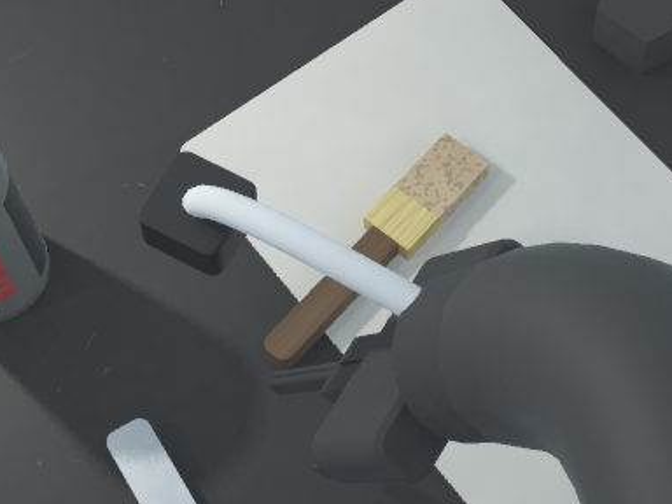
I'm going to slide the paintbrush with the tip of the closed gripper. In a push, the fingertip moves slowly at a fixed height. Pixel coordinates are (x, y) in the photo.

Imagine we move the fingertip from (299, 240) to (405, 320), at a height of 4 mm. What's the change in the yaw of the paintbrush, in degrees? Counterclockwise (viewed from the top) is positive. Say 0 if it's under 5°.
41
